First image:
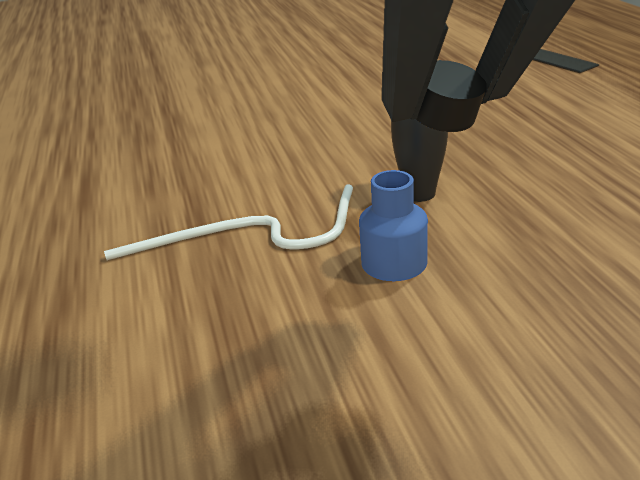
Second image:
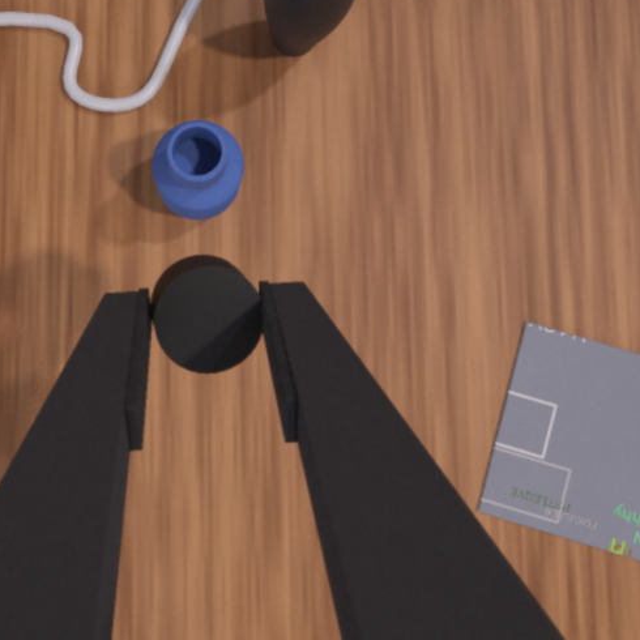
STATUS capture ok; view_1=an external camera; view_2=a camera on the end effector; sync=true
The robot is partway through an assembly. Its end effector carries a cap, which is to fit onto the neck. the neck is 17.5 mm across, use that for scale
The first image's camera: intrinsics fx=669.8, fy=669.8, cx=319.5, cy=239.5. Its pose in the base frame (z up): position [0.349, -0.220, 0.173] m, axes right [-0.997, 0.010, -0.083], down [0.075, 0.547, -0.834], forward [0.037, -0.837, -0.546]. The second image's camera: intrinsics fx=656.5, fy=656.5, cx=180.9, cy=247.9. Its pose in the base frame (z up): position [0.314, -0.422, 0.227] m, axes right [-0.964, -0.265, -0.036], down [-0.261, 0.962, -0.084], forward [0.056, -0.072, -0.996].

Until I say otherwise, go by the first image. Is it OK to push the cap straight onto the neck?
No. Tilt the cap's top 13 deg left and 11 deg away from the camera, pivoting on its bottom. Move the cap 18.0 mm left and 40.0 mm away from the camera. Then guide it straight on.
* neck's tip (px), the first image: (391, 179)
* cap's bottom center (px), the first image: (441, 112)
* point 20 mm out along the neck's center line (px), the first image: (390, 134)
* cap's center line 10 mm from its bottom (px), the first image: (449, 85)
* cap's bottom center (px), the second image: (201, 304)
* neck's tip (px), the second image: (197, 151)
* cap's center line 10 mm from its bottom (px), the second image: (208, 317)
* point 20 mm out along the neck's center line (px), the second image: (196, 133)
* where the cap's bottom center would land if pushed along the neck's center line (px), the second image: (202, 304)
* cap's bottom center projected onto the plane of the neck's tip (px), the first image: (439, 232)
